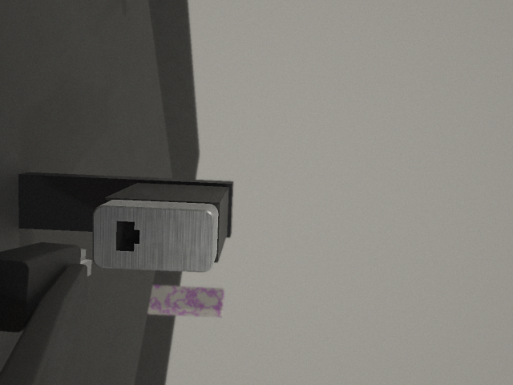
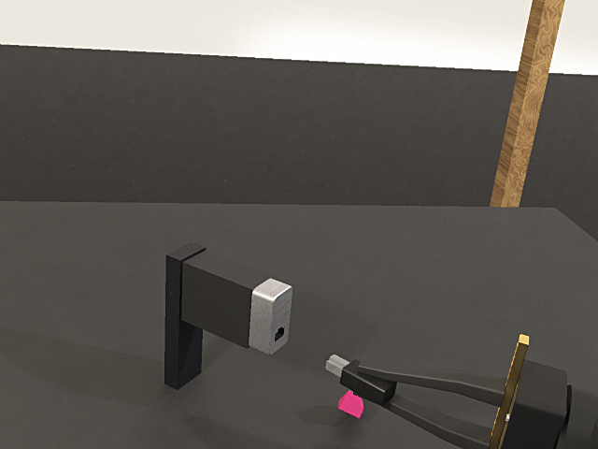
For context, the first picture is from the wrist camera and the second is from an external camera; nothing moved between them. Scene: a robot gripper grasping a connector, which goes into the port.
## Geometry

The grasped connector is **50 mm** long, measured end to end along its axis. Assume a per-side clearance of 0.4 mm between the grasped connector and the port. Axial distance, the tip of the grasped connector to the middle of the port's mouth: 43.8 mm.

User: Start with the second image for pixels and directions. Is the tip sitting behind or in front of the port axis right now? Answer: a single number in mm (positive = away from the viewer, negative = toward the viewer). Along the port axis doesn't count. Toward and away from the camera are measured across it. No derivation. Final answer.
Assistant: 4.5

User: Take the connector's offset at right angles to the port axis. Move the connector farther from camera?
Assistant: No

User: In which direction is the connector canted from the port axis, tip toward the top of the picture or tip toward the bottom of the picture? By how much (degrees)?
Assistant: 5° up

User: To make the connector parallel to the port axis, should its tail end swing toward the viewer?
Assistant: No

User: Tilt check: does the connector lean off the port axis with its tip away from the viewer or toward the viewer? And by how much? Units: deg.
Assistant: 4° away
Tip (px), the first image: [75, 265]
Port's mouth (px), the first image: [125, 236]
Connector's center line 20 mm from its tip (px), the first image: [50, 275]
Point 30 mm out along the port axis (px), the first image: [104, 253]
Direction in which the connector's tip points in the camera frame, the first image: [0.03, -0.01, 1.00]
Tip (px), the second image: [330, 361]
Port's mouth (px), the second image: [279, 334]
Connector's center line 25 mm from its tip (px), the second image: [359, 377]
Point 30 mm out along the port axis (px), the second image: [314, 349]
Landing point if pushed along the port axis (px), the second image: [279, 340]
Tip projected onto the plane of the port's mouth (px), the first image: [111, 239]

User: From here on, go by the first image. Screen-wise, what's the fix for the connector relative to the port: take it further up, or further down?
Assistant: Take it further up on the screen.
